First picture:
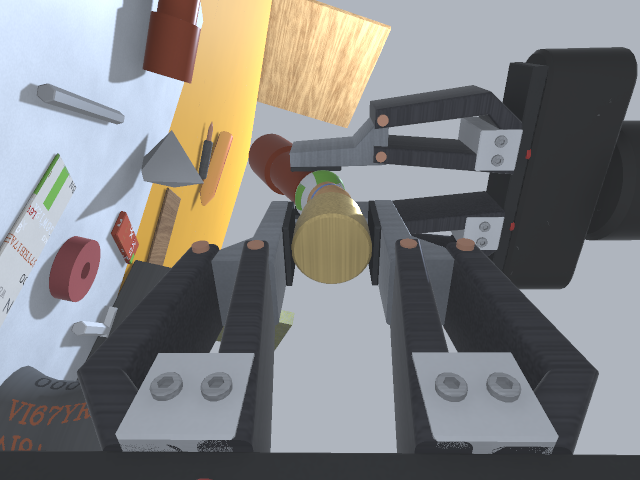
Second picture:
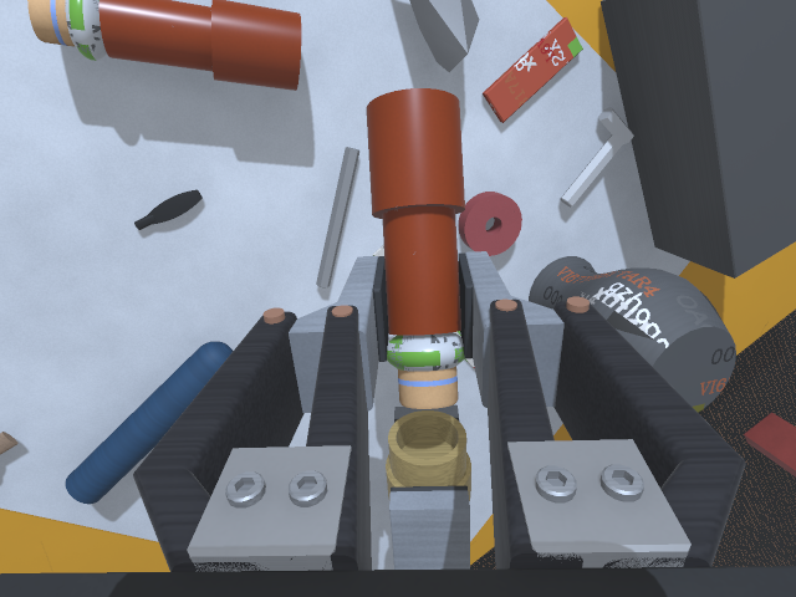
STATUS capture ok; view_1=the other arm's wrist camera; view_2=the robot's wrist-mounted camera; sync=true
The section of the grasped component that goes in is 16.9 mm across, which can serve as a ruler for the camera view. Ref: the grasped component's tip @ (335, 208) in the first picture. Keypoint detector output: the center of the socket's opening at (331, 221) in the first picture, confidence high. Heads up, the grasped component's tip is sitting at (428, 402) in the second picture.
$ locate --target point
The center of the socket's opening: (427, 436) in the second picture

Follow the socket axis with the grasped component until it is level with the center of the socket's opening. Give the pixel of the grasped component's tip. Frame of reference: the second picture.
(430, 440)

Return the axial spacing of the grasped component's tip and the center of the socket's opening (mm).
14.3 mm

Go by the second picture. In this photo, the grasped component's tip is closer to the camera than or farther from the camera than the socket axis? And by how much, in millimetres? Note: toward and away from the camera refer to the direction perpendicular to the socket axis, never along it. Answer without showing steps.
Closer, 1.7 mm

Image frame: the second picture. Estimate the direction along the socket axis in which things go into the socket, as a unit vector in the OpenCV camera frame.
[0.06, 0.89, 0.45]

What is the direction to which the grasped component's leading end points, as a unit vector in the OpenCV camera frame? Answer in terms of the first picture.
[0.42, 0.43, -0.80]

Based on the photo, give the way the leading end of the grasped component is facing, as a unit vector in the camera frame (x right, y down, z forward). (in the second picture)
[0.06, 1.00, 0.01]

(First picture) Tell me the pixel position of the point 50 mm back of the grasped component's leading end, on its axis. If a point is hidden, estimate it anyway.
(291, 173)

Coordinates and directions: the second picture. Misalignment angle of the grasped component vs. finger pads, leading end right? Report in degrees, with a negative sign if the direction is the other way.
1

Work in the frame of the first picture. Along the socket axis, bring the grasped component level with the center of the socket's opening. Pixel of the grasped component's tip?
(336, 223)

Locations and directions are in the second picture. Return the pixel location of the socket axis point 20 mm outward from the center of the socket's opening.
(425, 382)

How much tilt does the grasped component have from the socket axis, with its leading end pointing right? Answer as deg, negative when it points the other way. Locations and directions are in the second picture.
1

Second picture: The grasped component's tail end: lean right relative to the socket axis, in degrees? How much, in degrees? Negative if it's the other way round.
-1

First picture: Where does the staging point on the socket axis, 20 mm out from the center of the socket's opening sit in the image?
(331, 201)

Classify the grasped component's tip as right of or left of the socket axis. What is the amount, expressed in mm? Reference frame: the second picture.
Right, 0.9 mm

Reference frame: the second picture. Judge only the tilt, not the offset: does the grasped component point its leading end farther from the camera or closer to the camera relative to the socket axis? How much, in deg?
Closer, 26°

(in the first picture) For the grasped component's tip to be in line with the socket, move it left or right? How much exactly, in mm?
Left, 1.7 mm

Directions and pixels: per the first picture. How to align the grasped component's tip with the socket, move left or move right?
Left
